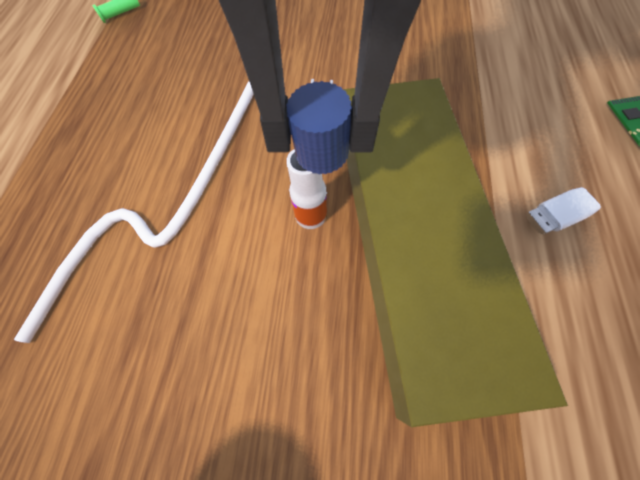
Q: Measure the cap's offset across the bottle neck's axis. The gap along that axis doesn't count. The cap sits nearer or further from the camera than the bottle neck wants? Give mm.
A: Nearer, 2 mm.
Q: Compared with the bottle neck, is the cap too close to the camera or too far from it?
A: Too close
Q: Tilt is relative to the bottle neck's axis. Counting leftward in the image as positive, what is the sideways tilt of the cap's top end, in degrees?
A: 2°
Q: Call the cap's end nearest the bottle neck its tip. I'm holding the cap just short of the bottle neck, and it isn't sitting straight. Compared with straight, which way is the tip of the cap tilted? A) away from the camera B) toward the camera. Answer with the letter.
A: A
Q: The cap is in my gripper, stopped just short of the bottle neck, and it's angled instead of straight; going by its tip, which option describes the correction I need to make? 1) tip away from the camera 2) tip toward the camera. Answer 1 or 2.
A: 2
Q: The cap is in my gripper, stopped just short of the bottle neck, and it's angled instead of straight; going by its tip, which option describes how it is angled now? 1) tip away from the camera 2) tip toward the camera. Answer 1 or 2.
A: 1
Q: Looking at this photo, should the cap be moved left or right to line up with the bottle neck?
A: It should be moved left.
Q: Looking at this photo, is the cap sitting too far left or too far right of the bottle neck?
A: It's sitting too far right.
